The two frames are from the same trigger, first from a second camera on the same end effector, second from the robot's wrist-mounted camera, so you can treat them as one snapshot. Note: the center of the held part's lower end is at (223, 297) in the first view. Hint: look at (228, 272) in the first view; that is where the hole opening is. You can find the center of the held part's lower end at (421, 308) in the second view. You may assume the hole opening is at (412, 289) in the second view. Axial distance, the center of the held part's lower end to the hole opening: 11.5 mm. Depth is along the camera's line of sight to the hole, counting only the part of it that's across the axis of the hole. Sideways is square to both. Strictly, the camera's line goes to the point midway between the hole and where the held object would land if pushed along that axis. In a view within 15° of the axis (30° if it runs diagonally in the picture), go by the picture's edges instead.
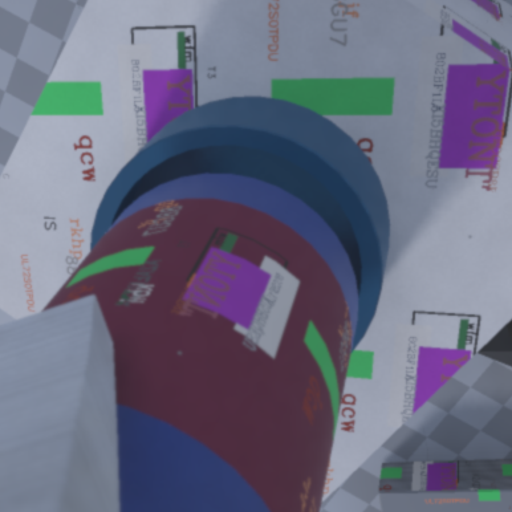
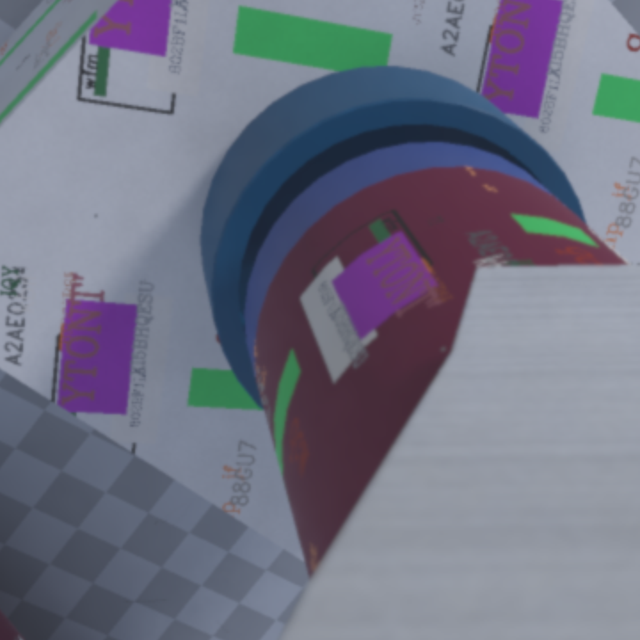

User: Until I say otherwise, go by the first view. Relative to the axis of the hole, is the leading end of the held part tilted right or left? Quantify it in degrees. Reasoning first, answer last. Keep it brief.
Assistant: Leading end at (223, 297)
50 mm back along its center line: (163, 421)
If it were straight, that would be at (162, 417)
The difference has a component of 2.9 px right
At about 5.72 px/mm, that's 2.9 / 5.72 = 0.5 mm
Its back end leans asin(0.5 / 50) = 1° that way, so its leading end points left
Final answer: 1° left
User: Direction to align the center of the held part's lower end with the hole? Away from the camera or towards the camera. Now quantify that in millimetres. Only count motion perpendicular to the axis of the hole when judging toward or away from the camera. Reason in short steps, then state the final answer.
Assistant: The first view: leading end at (223, 297), hole at (228, 272)
The second view: leading end at (421, 308), hole at (412, 289)
Let g be the gap along the axis, d the offset away from the first view's camera, and s the offset to the right in the first view
s ≈ 1.5 mm
In the first view it looks 5.4 mm out along the axis: 0.44 g + 0.9 d - 0.01 s = 5.4
In the second view it looks 3.5 mm out along the axis: 0.42 g - 0.39 d - 0.82 s = 3.5
Solving: g = 11.6 mm, d = 0.4 mm
Final answer: 0.4 mm towards
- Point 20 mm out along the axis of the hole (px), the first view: (208, 310)
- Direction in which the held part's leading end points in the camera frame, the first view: [0.32, -0.50, 0.80]
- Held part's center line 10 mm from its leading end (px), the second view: (435, 331)
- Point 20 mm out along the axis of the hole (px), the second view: (439, 334)
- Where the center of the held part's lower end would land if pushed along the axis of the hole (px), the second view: (406, 283)
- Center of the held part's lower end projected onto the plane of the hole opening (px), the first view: (233, 276)
